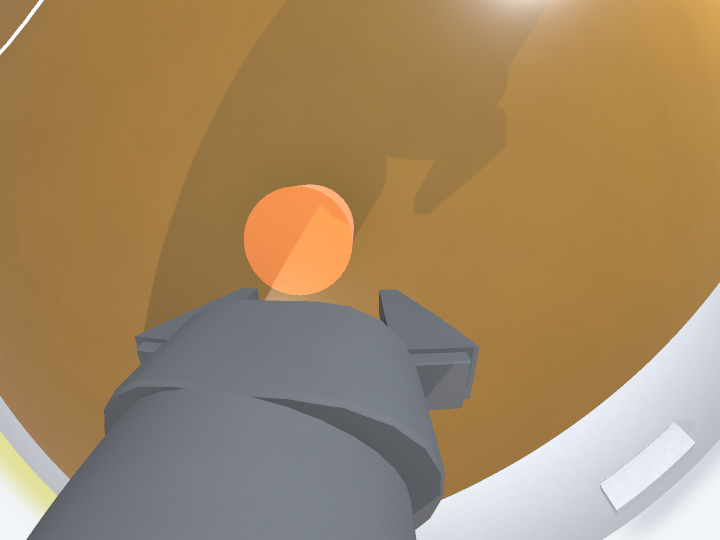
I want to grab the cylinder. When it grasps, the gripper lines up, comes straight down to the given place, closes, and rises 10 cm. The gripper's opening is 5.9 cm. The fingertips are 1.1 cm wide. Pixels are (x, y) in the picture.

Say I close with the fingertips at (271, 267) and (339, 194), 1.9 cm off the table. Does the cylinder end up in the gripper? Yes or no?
Yes
